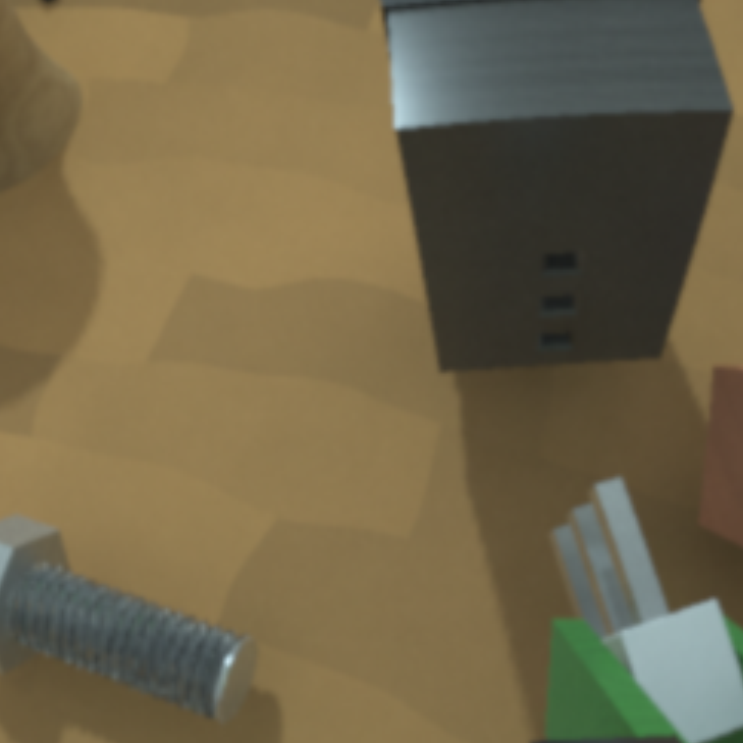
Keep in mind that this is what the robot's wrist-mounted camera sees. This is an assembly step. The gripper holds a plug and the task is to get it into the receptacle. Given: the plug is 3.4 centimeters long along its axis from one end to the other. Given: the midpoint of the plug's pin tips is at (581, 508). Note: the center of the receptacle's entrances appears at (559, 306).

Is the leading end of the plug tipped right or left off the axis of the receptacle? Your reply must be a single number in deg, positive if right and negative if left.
-14
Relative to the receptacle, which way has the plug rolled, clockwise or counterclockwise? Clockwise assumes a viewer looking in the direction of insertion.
Clockwise
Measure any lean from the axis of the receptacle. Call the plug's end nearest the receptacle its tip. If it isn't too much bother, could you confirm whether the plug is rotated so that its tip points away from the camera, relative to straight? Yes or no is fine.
No
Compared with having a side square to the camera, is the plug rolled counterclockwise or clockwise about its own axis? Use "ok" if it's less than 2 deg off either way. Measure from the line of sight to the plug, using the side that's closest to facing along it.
Clockwise
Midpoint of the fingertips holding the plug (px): (633, 672)
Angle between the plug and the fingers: 67 deg
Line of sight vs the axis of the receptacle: 61 deg
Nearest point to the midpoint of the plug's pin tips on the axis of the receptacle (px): (581, 508)
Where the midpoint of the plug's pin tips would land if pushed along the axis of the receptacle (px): (559, 306)
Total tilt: 16 deg
